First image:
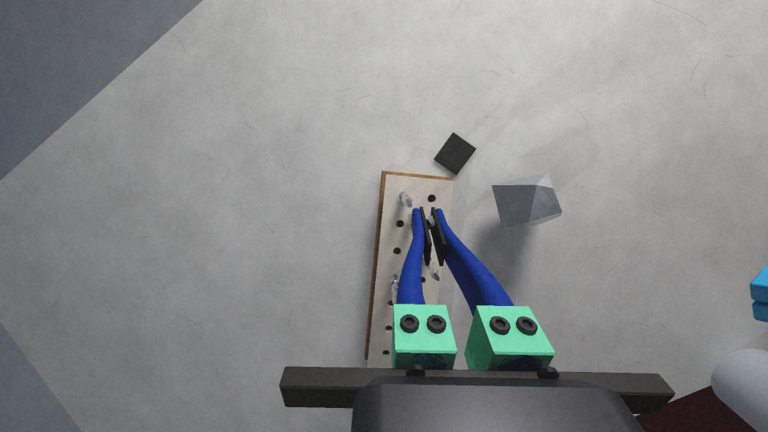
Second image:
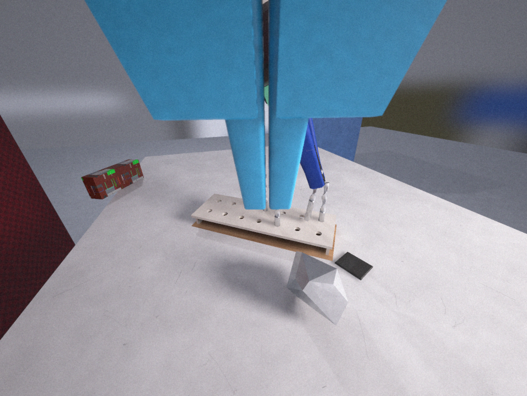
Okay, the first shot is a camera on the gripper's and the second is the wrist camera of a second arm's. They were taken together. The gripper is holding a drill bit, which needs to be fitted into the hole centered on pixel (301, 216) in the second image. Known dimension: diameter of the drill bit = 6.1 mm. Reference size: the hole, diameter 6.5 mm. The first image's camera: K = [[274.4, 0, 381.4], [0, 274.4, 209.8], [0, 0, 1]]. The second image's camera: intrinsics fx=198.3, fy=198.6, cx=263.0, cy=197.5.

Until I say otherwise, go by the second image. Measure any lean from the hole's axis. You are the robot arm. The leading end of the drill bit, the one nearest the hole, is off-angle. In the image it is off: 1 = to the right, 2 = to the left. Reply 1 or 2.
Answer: 2
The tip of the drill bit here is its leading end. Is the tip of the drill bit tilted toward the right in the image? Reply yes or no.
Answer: no
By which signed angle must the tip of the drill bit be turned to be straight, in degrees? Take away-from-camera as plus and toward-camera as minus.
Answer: -5°
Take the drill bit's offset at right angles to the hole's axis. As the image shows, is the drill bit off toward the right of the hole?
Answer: Yes
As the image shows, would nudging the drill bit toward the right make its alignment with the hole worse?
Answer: Yes
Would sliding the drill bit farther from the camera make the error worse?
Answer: No
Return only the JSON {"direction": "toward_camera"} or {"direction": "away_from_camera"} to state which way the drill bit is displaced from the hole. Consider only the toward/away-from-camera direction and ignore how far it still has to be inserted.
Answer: {"direction": "toward_camera"}
